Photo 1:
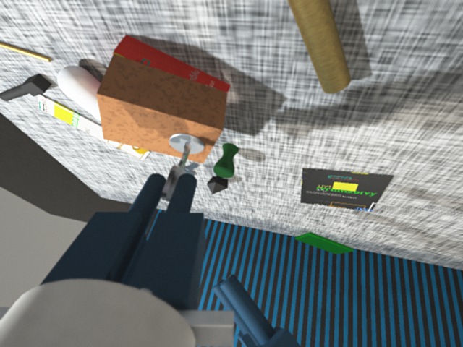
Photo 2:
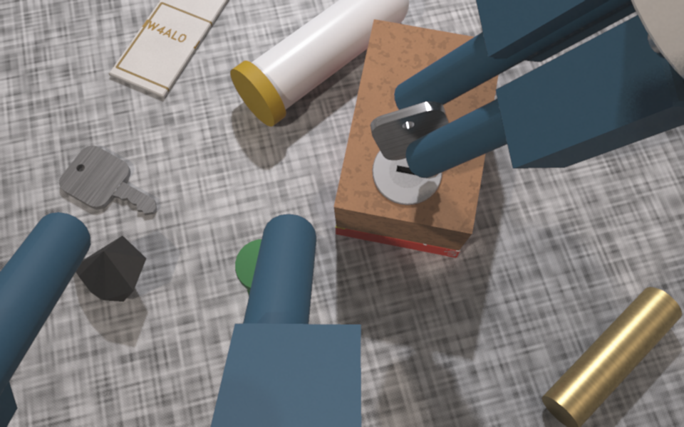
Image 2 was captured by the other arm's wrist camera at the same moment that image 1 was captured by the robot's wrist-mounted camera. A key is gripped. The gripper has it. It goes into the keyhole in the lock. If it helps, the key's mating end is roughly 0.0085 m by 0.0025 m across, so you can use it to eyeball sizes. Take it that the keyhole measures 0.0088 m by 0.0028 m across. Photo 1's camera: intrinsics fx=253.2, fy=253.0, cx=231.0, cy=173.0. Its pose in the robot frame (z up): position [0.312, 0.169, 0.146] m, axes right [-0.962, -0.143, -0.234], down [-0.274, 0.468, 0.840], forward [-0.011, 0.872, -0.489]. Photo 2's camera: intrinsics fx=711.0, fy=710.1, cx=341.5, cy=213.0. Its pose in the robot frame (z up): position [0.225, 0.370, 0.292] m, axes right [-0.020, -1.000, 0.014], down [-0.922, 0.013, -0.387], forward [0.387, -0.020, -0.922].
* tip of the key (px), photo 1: (190, 141)
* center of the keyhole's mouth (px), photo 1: (186, 145)
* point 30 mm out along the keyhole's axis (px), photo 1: (180, 179)
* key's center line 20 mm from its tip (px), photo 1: (180, 166)
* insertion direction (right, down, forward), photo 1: [0.08, -0.89, 0.45]
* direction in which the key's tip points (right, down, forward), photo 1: [0.31, -0.93, 0.18]
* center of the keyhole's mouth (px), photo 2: (407, 170)
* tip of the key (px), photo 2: (431, 175)
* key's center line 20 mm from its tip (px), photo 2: (421, 151)
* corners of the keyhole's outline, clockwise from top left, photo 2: (397, 165), (418, 169), (417, 175), (395, 171)
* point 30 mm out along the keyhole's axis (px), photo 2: (413, 146)
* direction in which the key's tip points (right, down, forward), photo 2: [0.31, 0.40, 0.86]
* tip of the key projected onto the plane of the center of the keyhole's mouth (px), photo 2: (431, 177)
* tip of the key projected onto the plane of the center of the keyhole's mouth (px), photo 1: (190, 138)
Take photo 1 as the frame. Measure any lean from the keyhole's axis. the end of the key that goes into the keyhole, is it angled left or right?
right
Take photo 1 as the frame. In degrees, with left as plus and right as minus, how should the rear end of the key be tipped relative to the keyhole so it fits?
-9.1°
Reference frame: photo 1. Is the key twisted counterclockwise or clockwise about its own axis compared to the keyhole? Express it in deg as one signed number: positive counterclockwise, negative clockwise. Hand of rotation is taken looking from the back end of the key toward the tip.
+21.5
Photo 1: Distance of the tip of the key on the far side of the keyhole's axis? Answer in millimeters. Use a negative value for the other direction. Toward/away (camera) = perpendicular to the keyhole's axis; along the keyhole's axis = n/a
-9.6
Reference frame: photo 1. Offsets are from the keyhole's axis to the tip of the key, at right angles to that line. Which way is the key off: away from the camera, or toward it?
toward
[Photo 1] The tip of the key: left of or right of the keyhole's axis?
right
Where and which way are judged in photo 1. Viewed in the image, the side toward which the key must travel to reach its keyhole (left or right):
Left
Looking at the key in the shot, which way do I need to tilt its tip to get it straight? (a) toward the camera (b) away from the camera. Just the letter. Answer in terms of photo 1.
b
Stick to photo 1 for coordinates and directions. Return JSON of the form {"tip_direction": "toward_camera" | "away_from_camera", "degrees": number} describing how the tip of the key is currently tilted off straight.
{"tip_direction": "toward_camera", "degrees": 18.1}
